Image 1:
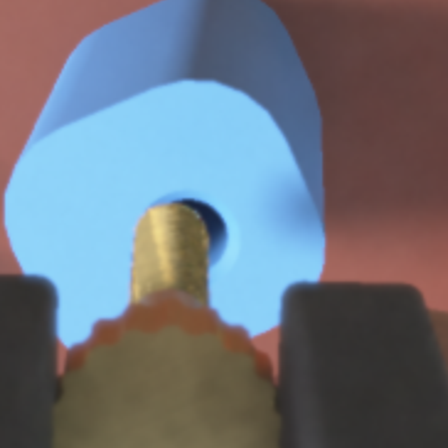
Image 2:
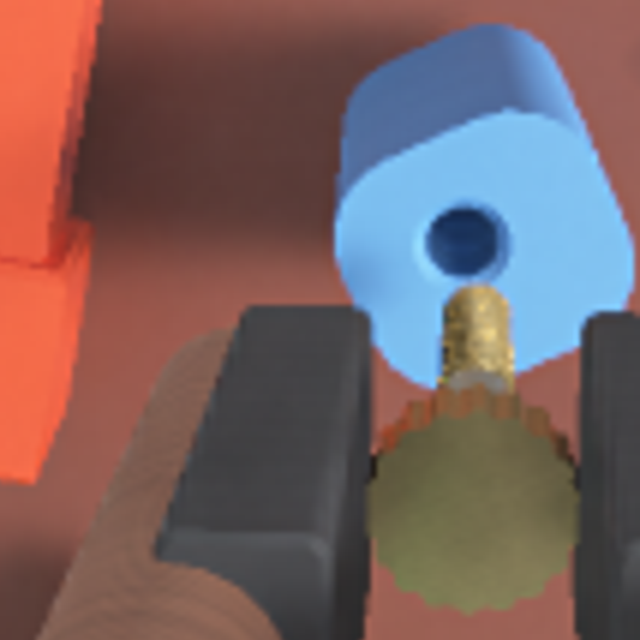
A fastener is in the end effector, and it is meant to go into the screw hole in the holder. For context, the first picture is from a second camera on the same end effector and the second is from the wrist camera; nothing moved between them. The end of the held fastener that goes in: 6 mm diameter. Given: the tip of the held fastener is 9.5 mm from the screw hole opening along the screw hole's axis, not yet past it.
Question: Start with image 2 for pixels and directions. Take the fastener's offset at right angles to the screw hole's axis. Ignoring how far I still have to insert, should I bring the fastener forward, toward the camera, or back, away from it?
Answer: I should bring it forward.
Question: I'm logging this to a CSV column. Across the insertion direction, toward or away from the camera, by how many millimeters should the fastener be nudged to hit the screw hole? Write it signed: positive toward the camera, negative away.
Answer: 3.3
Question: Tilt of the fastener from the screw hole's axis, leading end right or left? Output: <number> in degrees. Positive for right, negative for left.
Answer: 3
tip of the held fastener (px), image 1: (170, 237)
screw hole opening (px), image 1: (188, 239)
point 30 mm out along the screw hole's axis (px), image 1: (165, 369)
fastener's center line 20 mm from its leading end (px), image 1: (168, 323)
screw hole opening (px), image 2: (462, 245)
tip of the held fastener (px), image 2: (477, 314)
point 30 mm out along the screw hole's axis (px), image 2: (478, 363)
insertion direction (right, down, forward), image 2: [-0.03, -0.28, 0.96]
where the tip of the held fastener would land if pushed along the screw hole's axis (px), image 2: (472, 280)
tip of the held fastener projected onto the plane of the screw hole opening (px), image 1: (177, 203)
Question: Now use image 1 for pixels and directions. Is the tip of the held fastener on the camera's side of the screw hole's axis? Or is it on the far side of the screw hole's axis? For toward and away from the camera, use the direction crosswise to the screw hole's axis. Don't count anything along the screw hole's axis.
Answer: camera's side
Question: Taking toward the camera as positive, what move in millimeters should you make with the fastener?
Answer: -3.0 mm
